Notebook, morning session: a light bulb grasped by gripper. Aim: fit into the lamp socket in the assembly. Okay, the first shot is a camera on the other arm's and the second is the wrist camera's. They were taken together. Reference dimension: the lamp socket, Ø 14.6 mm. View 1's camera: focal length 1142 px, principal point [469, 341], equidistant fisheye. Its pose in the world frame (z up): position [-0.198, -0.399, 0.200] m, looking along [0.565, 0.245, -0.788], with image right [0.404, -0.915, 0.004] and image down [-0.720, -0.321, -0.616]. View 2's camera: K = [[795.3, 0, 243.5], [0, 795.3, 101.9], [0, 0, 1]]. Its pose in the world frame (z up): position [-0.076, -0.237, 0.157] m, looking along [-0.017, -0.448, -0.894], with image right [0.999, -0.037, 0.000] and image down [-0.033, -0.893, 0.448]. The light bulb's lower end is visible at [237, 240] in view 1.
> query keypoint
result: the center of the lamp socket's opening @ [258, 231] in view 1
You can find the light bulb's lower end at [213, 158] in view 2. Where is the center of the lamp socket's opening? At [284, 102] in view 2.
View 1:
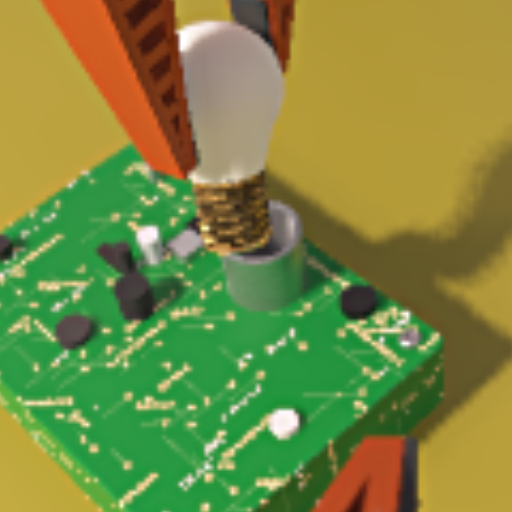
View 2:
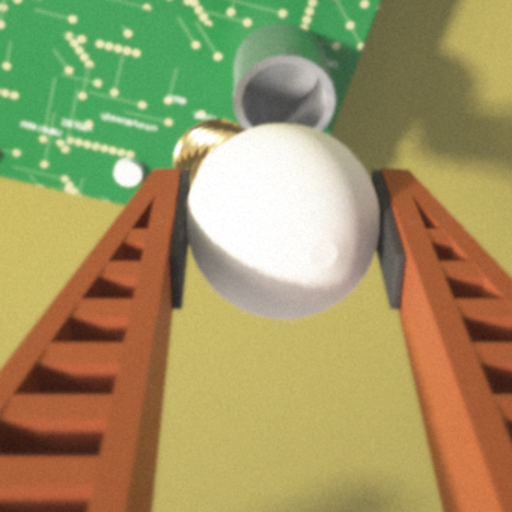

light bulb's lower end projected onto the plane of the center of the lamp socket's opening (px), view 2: [215, 125]
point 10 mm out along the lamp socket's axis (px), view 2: [287, 130]
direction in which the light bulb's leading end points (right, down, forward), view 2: [-0.33, -0.20, 0.92]
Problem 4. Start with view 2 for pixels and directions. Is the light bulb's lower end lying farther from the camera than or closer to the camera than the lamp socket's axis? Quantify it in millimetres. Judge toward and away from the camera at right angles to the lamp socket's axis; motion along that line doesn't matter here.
4.4 mm farther
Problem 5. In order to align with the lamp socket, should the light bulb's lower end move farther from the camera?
no
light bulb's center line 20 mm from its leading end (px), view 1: [222, 138]
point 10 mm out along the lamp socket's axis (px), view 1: [252, 196]
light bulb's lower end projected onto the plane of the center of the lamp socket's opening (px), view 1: [245, 279]
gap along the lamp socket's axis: 11.1 mm
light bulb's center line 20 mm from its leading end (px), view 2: [256, 196]
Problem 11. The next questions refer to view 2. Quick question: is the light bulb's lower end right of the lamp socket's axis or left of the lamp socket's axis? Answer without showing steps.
left
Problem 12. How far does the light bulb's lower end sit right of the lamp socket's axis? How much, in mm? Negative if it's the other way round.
-11.9
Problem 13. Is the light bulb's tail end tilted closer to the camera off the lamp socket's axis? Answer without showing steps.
yes
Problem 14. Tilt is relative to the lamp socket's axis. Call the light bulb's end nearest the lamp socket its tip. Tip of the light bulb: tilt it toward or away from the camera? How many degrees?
Toward, 14°
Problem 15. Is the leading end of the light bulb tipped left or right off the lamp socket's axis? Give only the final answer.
left
